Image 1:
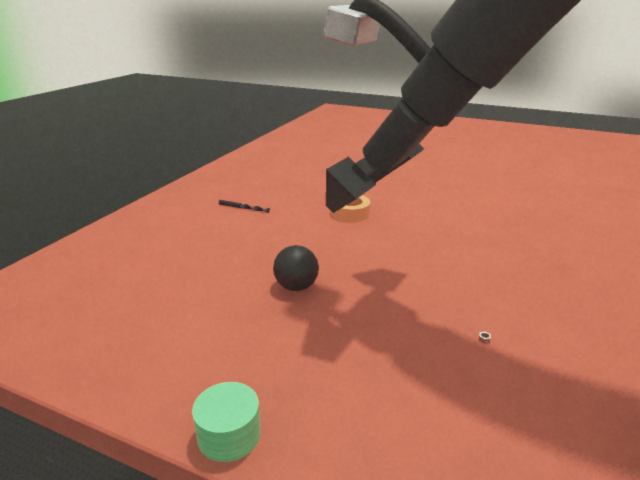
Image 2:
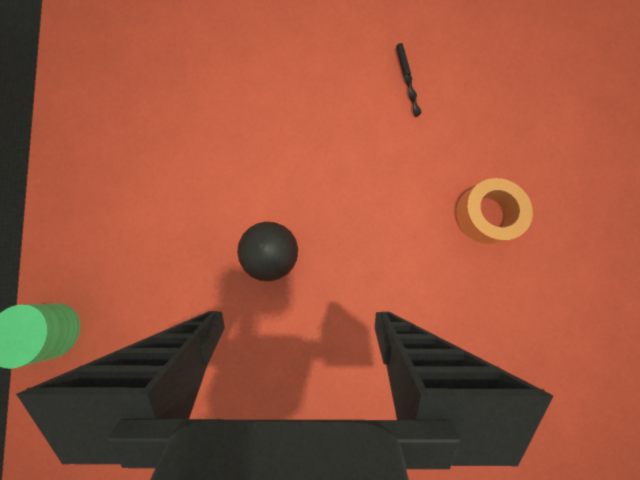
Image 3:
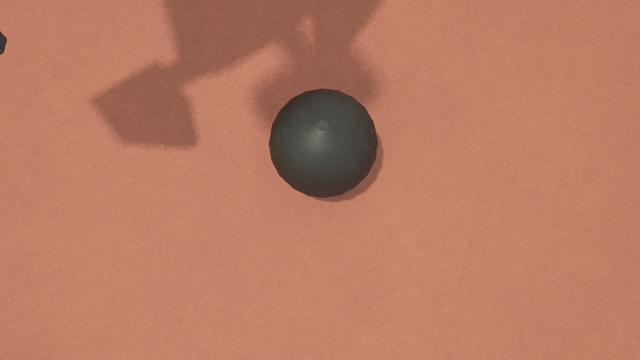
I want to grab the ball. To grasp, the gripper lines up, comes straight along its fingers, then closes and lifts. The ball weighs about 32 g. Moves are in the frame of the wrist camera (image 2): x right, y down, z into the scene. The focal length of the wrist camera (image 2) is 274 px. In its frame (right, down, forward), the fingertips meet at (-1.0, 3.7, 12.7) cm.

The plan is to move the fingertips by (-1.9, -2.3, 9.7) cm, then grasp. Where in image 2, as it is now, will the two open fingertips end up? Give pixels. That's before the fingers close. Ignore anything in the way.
(241, 257) and (327, 257)

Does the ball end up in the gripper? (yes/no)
yes

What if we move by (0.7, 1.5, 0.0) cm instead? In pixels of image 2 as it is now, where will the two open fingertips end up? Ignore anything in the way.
(238, 351) and (389, 351)

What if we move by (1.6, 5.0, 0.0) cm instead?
(257, 427) and (408, 427)
